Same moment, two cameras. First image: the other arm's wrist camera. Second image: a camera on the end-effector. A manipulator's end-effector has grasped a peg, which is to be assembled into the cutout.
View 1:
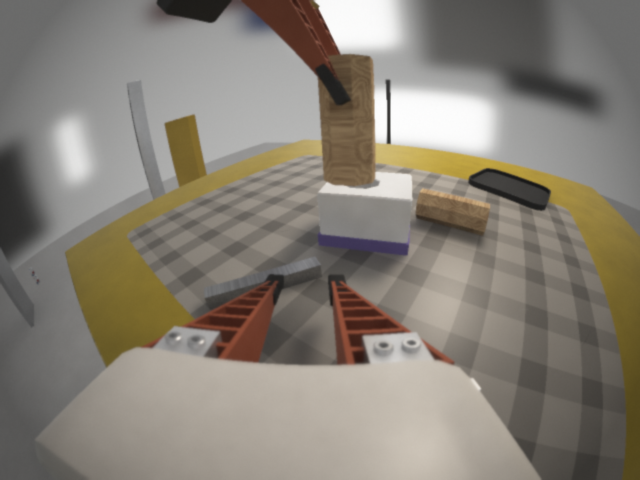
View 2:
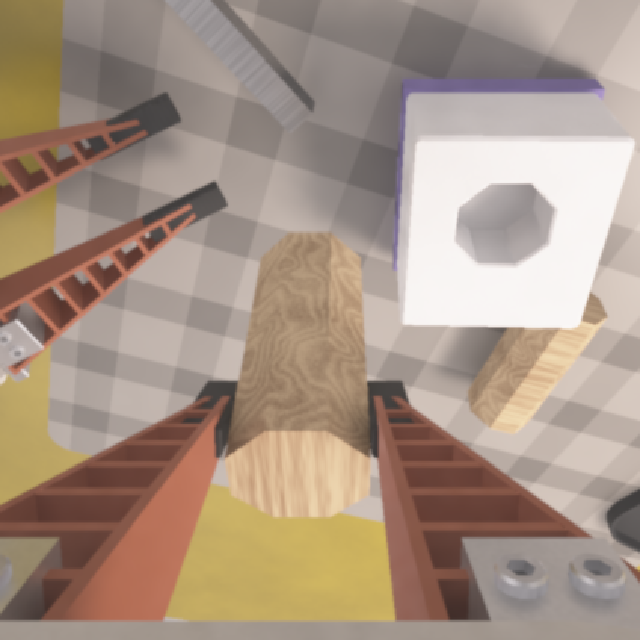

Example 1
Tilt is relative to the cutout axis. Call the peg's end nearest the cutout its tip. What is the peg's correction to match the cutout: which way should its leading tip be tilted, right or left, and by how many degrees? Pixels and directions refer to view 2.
Right, 3 degrees

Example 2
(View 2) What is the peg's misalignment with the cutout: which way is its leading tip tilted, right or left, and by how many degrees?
Left, 3 degrees

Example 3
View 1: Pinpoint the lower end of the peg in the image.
[349, 178]

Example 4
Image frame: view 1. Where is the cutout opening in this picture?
[361, 182]

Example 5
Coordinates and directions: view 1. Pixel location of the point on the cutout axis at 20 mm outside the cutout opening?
[361, 162]

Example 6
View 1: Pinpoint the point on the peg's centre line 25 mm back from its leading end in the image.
[349, 142]

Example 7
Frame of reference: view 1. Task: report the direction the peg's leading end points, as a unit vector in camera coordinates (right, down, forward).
[0.06, 0.87, 0.48]

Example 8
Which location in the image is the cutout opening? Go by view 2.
[503, 226]

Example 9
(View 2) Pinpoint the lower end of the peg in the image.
[311, 274]

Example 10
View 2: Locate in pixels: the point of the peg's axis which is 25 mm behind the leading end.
[308, 322]

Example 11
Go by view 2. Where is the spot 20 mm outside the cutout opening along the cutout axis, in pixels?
[513, 258]

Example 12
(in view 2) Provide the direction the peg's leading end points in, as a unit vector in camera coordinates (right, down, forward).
[0.00, -0.62, 0.79]

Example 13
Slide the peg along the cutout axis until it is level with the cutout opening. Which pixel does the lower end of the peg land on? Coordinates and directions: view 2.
[316, 233]

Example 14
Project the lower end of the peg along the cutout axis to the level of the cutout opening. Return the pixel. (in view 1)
[350, 212]
